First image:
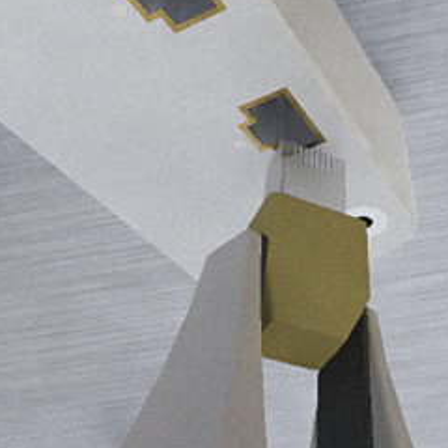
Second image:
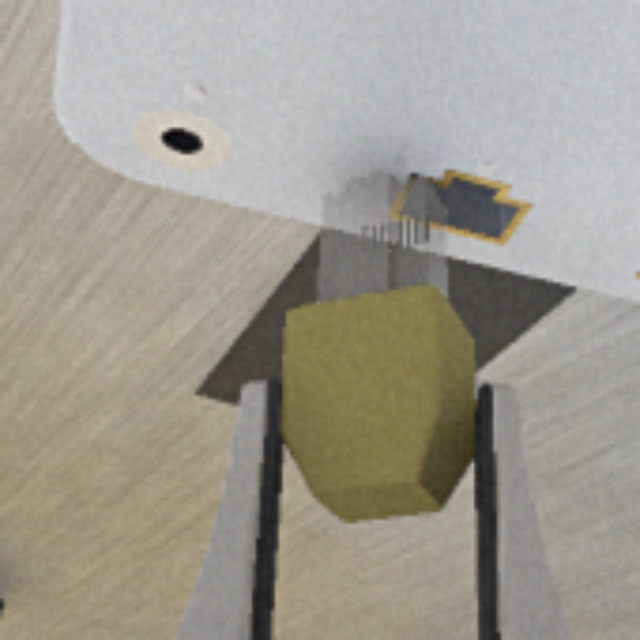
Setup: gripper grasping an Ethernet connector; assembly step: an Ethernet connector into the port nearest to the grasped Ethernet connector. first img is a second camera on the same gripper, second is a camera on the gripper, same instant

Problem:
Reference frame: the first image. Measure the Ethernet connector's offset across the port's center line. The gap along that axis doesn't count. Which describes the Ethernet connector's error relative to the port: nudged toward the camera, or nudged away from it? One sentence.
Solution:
It's nudged away from the camera.
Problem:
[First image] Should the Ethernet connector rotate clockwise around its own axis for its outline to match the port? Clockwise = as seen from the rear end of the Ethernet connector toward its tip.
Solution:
Yes
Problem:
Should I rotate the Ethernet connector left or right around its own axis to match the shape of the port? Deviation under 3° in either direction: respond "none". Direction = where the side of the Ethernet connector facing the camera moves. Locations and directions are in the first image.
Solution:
Right
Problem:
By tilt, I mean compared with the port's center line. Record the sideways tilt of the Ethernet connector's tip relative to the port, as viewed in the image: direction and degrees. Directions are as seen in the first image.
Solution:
Right, 2°
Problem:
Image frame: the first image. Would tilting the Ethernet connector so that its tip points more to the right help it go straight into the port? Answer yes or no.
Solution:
no
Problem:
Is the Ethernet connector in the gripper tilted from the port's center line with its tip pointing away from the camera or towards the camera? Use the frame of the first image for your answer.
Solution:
Away
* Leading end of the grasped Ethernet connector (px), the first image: (306, 162)
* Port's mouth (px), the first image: (283, 124)
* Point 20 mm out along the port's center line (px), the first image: (279, 224)
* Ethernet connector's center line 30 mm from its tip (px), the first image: (297, 320)
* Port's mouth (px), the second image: (459, 210)
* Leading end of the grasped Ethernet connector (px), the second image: (385, 201)
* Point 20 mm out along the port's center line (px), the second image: (447, 372)
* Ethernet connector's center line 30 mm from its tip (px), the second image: (379, 464)
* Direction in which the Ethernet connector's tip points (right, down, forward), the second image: [-0.03, -0.85, 0.52]
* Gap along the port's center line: 1.4 mm
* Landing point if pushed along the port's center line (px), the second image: (386, 190)
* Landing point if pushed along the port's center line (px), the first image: (306, 156)
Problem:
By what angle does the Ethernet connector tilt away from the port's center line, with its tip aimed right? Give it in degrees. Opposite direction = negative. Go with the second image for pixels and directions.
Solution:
-4
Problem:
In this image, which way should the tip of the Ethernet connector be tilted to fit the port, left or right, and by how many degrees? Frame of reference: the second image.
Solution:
Right, 4 degrees
